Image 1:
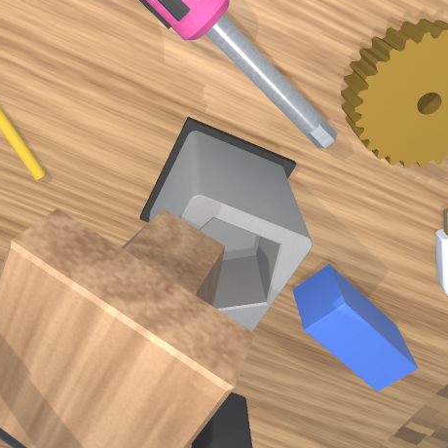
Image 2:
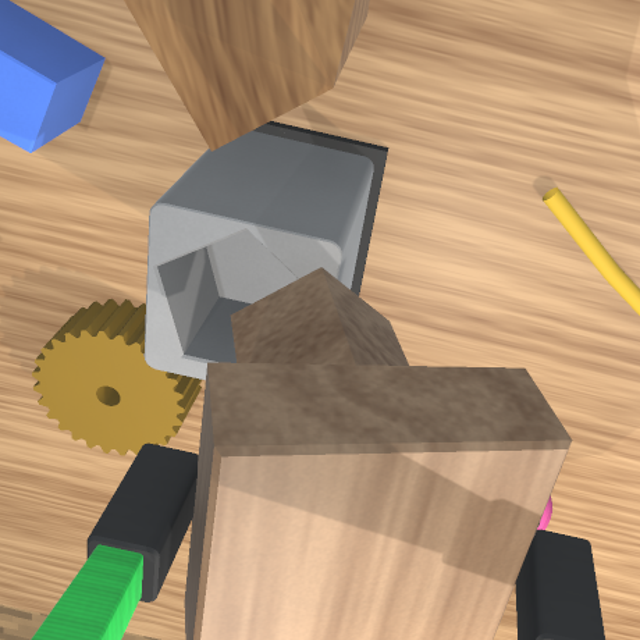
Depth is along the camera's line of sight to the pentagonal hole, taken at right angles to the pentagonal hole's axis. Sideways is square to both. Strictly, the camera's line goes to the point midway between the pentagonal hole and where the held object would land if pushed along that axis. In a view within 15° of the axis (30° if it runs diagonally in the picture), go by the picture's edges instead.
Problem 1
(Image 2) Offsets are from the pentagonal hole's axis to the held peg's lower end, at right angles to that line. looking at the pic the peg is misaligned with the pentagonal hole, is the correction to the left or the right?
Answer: to the left

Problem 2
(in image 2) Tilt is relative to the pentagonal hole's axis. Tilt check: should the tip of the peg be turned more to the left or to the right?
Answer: right

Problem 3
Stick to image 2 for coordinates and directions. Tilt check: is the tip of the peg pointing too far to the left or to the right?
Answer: left

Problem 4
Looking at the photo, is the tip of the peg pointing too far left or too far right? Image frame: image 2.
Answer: It's pointing too far left.
